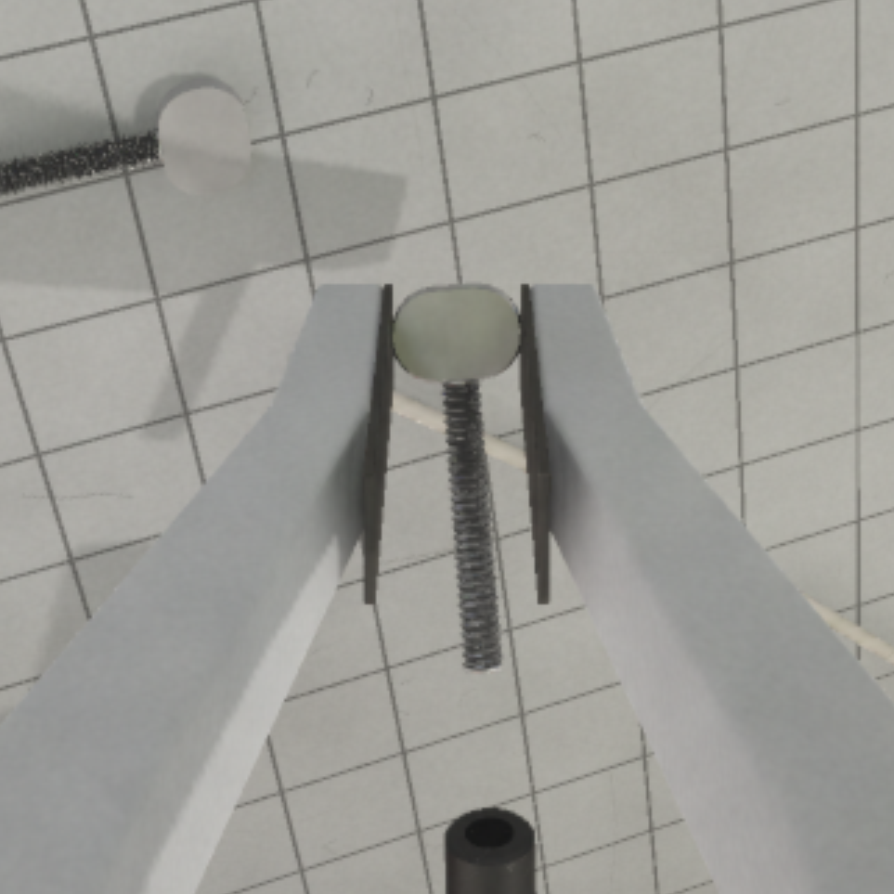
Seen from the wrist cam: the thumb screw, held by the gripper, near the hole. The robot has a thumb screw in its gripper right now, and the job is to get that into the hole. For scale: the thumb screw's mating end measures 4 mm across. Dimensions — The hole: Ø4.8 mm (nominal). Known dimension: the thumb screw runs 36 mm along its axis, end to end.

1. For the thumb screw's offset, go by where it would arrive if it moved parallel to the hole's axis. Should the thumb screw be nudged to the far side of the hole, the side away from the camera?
No
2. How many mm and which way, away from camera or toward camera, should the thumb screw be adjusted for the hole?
1 mm toward the camera.
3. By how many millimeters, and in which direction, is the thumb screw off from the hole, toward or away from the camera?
1 mm away from the camera
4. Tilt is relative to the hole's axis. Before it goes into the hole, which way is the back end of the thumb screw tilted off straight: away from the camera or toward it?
The back end is tilted 10° away from the camera.
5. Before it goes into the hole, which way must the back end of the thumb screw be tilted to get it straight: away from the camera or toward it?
The back end must be tilted 10° toward the camera.
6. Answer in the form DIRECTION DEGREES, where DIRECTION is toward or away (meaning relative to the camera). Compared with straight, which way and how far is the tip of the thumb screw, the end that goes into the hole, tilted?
toward 10
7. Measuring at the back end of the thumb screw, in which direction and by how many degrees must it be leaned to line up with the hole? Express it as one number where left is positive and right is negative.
-3°
